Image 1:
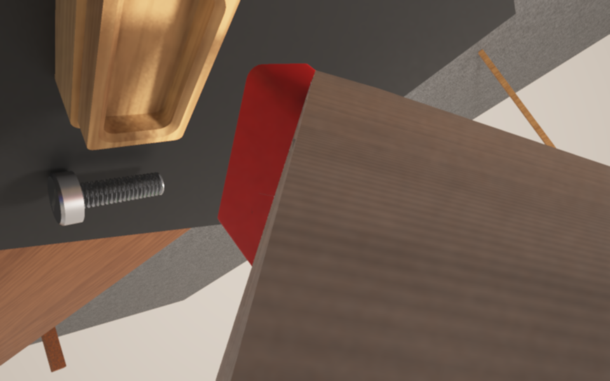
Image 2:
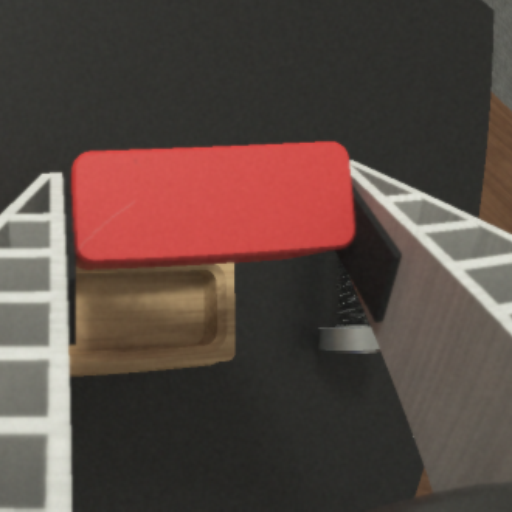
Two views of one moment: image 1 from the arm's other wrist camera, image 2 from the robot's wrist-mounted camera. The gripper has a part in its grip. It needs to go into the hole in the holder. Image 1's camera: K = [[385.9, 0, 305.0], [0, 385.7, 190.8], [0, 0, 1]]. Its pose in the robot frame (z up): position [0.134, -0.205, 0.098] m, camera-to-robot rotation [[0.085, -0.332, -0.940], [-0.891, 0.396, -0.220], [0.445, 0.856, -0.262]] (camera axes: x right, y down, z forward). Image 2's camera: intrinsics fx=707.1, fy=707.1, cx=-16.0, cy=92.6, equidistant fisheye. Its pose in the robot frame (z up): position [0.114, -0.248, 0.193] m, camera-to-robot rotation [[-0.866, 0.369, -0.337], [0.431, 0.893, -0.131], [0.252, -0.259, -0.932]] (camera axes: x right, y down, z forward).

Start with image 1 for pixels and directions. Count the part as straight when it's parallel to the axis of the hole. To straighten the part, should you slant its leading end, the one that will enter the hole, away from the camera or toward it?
toward
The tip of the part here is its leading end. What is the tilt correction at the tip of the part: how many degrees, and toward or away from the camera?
17° toward the camera
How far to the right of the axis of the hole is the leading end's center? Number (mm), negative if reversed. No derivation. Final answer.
+18
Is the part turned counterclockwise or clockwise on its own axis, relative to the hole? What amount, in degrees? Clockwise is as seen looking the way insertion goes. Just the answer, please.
counterclockwise, 1 degree
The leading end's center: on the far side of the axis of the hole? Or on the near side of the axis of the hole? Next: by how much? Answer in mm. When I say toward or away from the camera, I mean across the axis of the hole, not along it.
far side, 12 mm
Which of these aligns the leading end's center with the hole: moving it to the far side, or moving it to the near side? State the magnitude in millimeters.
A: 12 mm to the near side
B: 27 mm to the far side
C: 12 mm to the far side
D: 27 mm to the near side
A
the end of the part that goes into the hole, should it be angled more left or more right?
right
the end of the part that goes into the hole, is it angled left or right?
left
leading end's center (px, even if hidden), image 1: (259, 149)
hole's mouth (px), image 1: (156, 78)
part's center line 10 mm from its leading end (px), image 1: (279, 170)
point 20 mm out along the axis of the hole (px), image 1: (182, 139)
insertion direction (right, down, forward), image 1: [-0.45, -0.86, 0.26]
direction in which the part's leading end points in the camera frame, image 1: [-0.59, -0.63, 0.50]
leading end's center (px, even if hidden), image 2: (186, 221)
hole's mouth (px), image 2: (133, 311)
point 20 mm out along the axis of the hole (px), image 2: (171, 313)
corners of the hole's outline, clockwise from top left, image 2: (34, 272), (220, 269), (221, 344), (34, 357)
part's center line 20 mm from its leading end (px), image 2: (203, 211)
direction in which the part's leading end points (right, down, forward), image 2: [0.10, 0.28, 0.96]
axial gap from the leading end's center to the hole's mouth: 26 mm
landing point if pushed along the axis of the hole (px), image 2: (134, 231)
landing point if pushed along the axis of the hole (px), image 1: (224, 78)
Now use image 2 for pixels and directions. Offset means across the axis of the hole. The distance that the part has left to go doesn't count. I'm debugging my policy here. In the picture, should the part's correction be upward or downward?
Downward
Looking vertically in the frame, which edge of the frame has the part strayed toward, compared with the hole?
The top edge
